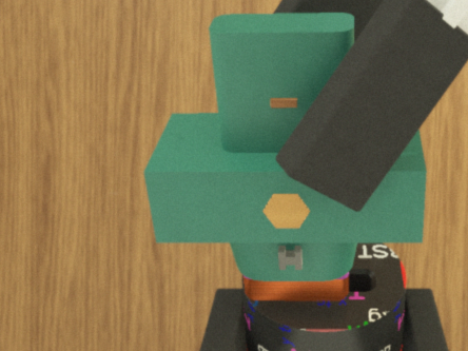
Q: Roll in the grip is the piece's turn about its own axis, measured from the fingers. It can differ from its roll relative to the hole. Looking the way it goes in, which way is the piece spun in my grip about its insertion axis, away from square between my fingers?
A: Clockwise
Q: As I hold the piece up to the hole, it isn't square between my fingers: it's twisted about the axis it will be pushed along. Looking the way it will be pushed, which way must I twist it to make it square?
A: Counterclockwise
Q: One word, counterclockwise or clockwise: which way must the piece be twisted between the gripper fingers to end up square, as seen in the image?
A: counterclockwise
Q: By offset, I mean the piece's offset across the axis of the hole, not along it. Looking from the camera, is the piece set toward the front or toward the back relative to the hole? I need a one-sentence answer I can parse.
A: It is set toward the front.
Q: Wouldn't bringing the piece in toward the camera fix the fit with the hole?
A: No
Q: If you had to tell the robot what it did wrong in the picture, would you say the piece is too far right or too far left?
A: I'd say it's too far left.
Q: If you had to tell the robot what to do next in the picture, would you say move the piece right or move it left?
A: I'd say move it right.
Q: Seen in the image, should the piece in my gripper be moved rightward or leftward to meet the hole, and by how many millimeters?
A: Rightward, 6.6 mm
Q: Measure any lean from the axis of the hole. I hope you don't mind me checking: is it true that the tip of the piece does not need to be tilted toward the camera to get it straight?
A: No
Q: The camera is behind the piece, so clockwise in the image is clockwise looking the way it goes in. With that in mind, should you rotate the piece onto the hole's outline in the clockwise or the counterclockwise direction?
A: Rotate it in the counterclockwise direction.
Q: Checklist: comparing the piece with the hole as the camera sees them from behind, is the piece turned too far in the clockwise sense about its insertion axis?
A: Yes
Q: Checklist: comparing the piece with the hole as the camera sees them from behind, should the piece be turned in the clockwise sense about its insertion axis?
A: No
